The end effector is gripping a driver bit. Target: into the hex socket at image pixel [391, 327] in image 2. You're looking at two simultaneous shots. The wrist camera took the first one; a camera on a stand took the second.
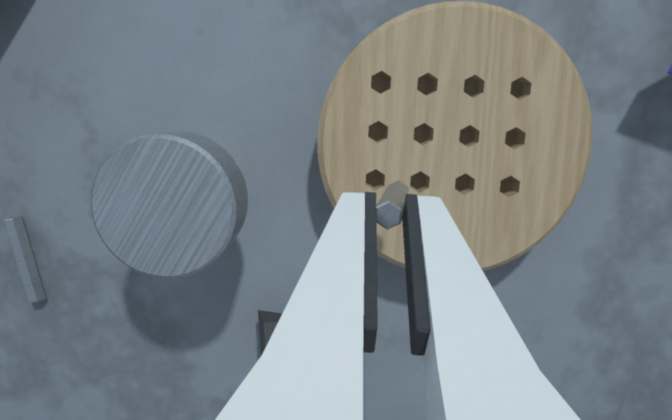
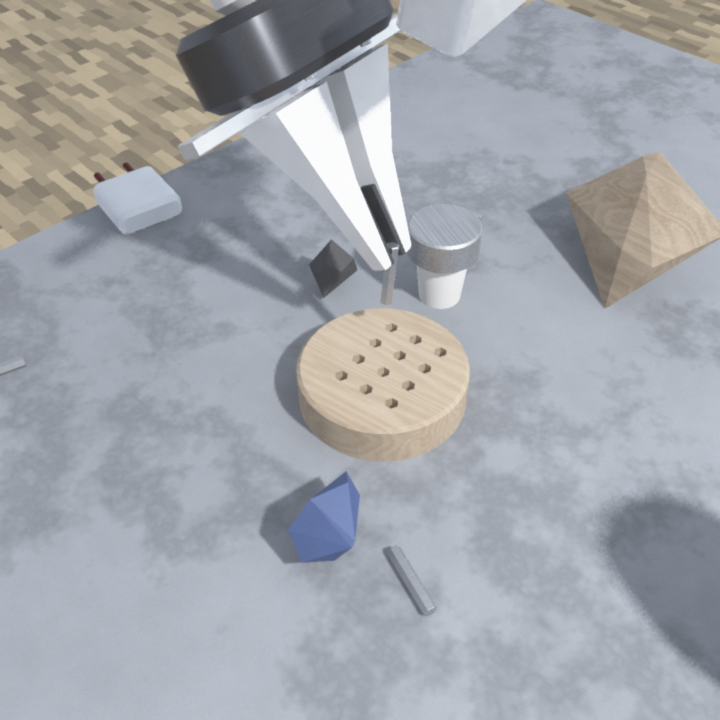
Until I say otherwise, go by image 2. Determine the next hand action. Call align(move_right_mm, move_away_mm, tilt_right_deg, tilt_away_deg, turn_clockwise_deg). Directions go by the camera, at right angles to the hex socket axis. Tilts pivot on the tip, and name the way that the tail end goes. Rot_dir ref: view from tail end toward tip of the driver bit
align(2.7, 4.2, -5, -7, 0)
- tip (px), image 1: [397, 191]
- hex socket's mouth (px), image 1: [375, 179]
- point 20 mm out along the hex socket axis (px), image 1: [378, 191]
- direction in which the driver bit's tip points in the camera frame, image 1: [0.18, -0.19, 0.96]
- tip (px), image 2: [386, 302]
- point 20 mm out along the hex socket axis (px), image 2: [392, 296]
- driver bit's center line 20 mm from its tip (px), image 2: [390, 264]
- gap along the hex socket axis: 20.0 mm
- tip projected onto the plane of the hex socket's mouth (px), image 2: [385, 333]
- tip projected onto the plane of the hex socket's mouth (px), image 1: [392, 180]
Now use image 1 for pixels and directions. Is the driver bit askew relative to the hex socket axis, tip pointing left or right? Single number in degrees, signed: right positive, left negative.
8
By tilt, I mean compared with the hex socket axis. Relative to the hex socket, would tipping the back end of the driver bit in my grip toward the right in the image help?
Yes
